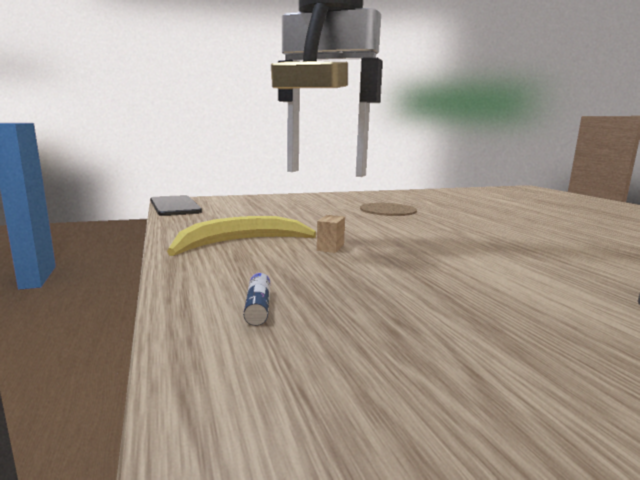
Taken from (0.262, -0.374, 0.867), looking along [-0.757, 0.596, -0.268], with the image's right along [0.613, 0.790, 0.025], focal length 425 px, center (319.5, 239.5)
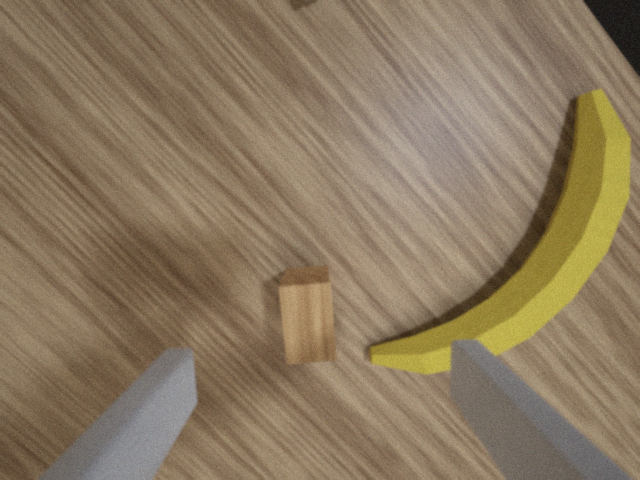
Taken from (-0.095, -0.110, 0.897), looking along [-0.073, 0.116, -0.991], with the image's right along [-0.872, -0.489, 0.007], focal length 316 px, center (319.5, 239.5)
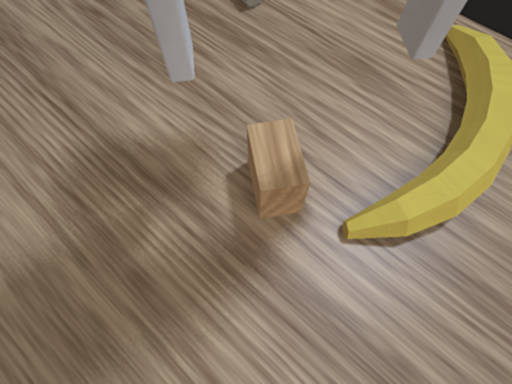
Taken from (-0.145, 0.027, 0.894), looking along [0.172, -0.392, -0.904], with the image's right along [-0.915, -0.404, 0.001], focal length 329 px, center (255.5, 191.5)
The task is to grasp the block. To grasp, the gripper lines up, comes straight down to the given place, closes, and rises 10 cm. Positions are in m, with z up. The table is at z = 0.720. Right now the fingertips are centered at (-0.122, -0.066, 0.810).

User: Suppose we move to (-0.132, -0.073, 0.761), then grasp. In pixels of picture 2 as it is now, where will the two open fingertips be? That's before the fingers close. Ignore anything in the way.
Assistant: (265, 311) and (431, 306)

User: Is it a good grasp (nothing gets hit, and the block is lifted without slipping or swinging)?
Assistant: No
